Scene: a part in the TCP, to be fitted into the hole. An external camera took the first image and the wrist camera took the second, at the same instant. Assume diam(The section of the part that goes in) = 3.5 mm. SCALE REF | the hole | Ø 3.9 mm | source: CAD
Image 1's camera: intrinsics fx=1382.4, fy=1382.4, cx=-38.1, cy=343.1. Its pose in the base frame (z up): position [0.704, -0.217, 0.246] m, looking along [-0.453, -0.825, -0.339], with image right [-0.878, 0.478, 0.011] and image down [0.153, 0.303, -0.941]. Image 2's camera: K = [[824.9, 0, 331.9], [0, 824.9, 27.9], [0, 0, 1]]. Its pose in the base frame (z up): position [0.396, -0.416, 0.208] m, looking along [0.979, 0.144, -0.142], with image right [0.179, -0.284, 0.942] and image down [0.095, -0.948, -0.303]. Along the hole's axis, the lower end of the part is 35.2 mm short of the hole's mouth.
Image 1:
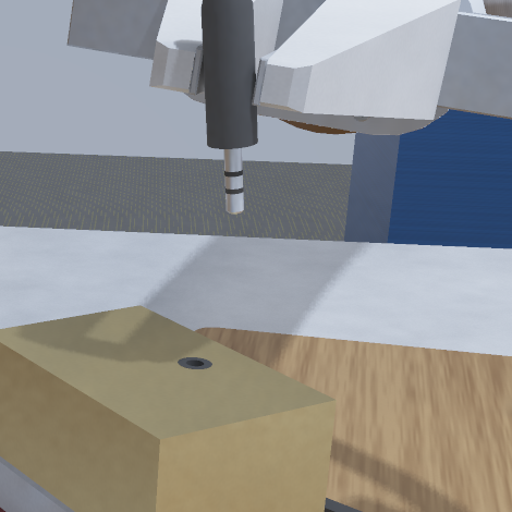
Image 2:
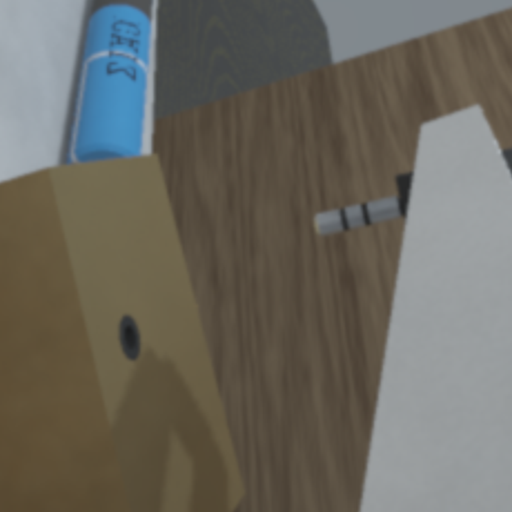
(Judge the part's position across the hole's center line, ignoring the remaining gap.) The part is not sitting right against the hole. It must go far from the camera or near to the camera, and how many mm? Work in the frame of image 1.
Far from the camera, by 6.8 mm.

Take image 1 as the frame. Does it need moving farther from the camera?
Yes.
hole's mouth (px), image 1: [194, 363]
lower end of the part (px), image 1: [235, 212]
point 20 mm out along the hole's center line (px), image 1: [201, 273]
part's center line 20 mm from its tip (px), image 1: [231, 113]
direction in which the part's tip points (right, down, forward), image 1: [0.11, 0.94, 0.34]
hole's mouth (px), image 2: [129, 337]
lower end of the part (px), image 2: [316, 226]
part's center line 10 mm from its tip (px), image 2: [377, 211]
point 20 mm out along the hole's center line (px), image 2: [243, 306]
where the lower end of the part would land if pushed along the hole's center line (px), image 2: [115, 283]
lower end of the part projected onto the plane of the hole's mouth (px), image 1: [222, 376]
